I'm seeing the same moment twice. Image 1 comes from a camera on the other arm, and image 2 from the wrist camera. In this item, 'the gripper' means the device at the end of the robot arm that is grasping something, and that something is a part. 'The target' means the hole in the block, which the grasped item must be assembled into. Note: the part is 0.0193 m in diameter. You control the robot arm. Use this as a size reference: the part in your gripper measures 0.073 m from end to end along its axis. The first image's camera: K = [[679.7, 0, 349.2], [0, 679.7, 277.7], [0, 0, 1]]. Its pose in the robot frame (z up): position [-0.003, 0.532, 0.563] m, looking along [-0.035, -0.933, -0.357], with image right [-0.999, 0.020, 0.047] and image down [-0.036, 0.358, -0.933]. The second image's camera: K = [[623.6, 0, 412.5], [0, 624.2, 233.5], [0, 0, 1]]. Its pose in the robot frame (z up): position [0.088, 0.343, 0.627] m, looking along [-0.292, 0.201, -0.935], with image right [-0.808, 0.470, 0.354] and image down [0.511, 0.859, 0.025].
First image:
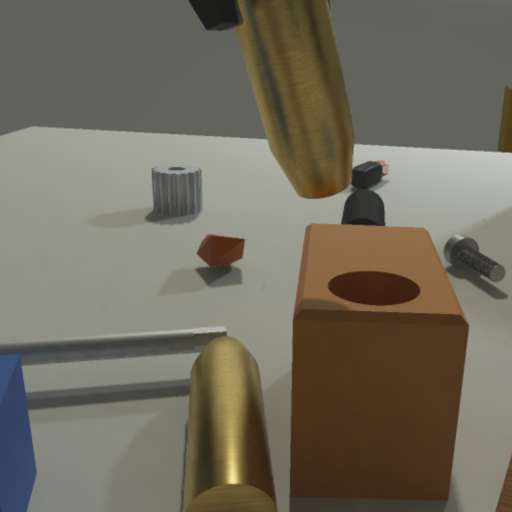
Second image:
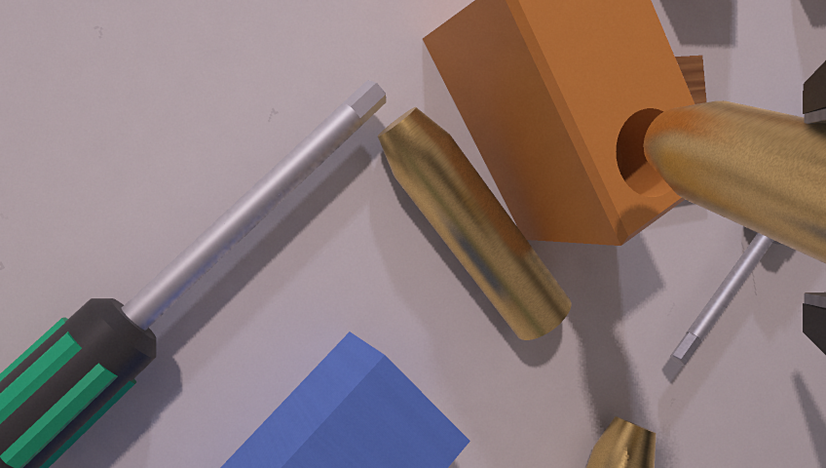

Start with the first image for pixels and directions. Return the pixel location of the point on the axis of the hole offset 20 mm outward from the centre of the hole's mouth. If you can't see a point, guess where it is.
(379,203)
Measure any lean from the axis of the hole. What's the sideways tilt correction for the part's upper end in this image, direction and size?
Right, 14°
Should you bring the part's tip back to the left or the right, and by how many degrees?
The left, 14°
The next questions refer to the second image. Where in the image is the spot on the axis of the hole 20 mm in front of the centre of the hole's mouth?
(718,143)
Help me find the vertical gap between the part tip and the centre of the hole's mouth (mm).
22 mm
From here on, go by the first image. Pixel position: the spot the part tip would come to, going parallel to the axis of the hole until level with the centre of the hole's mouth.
(320,274)
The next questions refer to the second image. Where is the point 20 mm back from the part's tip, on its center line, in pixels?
(742,163)
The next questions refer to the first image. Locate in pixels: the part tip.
(323,185)
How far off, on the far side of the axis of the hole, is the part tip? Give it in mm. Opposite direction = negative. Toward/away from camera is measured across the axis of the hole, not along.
7
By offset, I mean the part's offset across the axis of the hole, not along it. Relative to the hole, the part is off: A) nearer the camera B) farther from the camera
B
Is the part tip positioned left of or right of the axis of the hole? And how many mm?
left, 13 mm
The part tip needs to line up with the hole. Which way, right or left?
right
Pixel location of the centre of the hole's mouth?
(374,287)
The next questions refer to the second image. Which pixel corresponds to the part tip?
(672,140)
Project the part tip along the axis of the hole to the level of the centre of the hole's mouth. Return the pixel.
(603,150)
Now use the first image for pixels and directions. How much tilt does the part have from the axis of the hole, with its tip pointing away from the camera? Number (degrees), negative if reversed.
14
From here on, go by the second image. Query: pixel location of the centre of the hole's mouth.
(652,152)
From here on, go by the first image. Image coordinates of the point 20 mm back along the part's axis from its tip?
(303,102)
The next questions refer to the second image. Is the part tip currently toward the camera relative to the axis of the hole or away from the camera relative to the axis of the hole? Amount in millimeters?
toward, 14 mm
